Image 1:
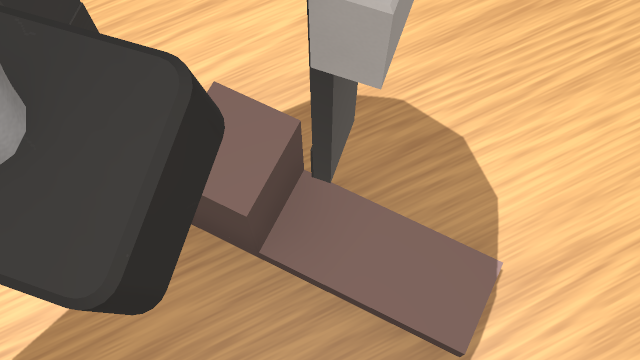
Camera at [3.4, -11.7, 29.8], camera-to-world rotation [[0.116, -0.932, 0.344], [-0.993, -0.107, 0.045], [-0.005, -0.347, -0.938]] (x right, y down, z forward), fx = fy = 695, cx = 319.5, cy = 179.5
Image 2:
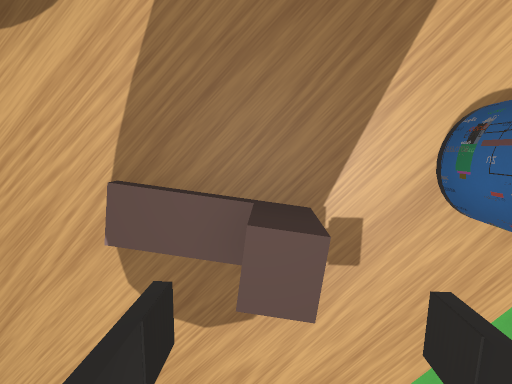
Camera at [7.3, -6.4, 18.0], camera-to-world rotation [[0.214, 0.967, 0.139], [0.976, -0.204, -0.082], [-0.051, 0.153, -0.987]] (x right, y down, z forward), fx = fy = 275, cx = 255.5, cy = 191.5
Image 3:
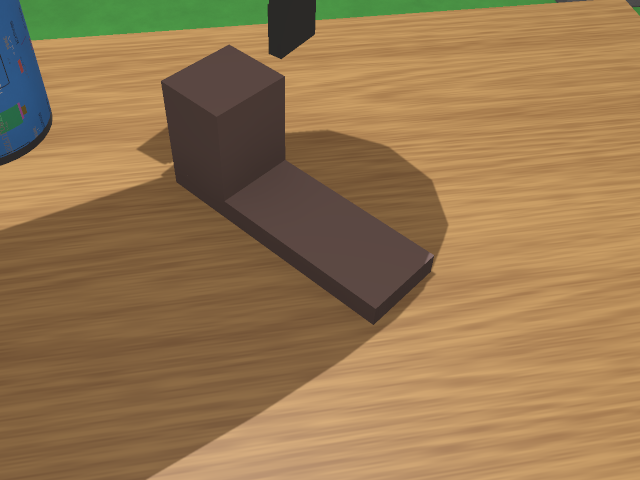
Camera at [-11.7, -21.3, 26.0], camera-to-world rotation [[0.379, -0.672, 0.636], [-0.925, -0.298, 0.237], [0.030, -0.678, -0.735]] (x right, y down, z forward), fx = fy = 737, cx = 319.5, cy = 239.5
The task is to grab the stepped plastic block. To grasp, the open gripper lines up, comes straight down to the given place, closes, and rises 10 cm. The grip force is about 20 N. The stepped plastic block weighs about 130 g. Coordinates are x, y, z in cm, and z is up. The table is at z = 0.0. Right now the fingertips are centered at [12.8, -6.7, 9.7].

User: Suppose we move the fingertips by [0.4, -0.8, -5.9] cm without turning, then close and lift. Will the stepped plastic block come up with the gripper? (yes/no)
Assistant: yes

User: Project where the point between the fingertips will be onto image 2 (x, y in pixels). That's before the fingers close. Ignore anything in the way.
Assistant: [272, 262]

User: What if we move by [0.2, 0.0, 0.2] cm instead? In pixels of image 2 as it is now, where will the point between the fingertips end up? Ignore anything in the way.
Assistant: [299, 329]

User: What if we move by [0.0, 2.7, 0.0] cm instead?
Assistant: [380, 304]

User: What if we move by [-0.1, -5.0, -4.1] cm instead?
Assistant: [187, 283]
